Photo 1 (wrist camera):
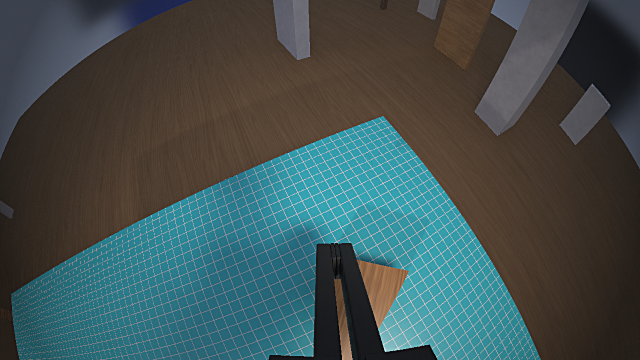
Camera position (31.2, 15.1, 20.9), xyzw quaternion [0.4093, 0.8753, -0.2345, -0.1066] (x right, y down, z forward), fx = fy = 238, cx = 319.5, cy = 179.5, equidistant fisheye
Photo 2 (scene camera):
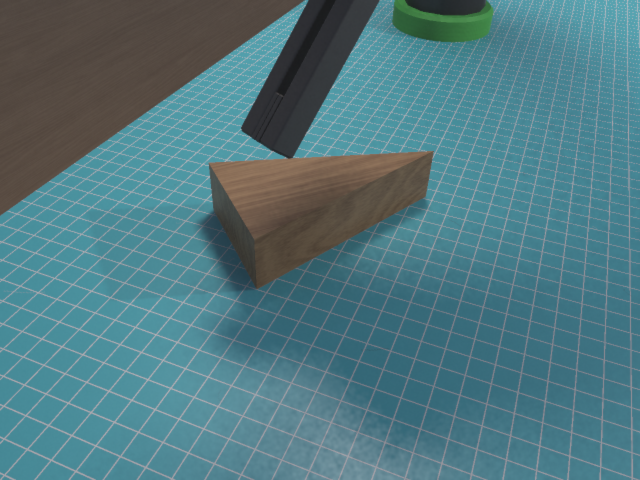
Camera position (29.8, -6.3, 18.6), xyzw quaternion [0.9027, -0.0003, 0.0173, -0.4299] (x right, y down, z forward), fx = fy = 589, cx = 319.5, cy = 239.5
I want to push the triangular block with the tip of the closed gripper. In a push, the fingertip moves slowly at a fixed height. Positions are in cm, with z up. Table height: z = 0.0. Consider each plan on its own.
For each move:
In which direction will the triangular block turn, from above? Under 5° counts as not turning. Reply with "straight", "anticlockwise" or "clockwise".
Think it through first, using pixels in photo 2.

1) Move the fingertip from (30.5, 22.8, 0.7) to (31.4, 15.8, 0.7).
Center of mass: (303, 205)
Path: (314, 162) to (335, 239)
Looking along the push, its line passes 1.3 cm left of the center of mass.
Pushing on the left turns it clockwise.
Answer: clockwise

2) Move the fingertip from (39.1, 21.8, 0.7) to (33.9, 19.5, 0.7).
Center of mass: (303, 205)
Path: (465, 173) to (379, 195)
Looking along the push, its line passes 0.2 cm right of the center of mass.
That leaves almost no lever to turn it.
Answer: straight
